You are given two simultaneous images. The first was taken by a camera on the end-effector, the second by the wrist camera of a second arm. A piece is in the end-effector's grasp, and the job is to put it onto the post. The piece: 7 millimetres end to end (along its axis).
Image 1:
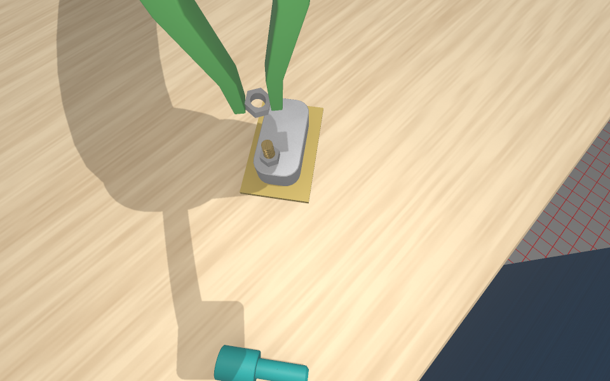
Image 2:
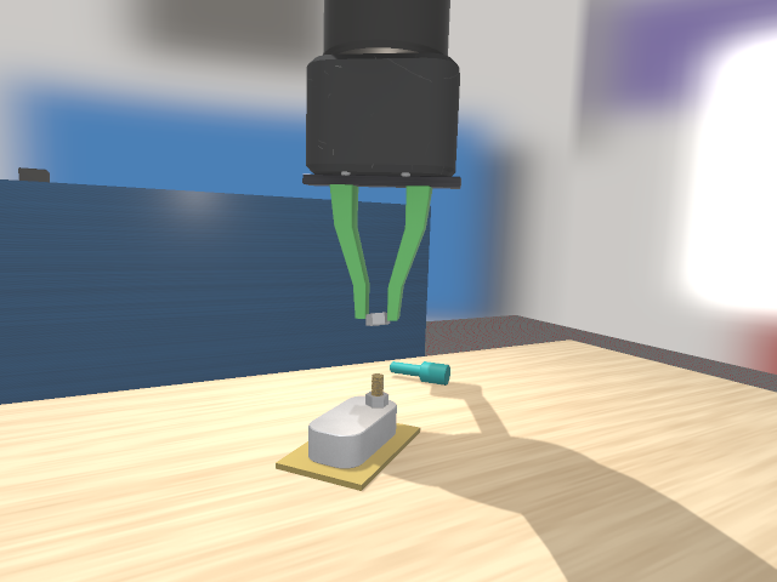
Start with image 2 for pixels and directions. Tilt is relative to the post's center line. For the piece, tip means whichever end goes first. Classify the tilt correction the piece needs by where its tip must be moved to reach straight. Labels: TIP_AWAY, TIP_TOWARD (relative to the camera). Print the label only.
TIP_AWAY

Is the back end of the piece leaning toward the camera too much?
No

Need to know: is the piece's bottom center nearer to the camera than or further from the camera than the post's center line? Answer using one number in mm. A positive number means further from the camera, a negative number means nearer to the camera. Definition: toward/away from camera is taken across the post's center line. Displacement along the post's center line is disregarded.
-4.7

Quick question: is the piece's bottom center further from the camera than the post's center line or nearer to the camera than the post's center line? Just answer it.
Nearer

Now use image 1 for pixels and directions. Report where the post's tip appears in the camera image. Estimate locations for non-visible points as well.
[266, 144]

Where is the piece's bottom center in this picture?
[258, 106]

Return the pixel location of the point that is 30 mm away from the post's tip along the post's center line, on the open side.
[259, 116]

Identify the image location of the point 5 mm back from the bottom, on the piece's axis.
[258, 101]

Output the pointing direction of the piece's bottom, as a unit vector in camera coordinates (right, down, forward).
[-0.17, 0.16, 0.97]

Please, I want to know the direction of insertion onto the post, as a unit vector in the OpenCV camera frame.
[0.01, 0.36, 0.93]

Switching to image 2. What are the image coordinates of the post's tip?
[377, 375]

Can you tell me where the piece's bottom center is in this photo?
[378, 324]

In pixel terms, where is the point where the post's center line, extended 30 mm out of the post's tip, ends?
[379, 328]

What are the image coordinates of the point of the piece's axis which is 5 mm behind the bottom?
[377, 316]

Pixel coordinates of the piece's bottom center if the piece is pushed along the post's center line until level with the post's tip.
[376, 377]

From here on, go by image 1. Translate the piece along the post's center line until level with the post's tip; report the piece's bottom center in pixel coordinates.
[266, 138]
